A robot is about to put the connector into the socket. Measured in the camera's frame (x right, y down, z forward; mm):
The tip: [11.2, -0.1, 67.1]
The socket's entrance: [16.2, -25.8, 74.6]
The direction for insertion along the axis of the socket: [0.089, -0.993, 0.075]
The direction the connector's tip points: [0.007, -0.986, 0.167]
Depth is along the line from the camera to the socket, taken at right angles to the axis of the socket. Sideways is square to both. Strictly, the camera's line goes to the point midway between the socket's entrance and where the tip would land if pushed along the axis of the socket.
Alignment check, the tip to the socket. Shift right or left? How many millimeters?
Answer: 1.6 mm right
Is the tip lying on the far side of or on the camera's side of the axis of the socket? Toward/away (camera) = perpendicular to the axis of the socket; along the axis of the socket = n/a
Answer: camera's side
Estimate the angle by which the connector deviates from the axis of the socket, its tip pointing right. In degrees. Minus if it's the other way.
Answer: -6
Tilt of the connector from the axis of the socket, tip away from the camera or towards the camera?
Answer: away
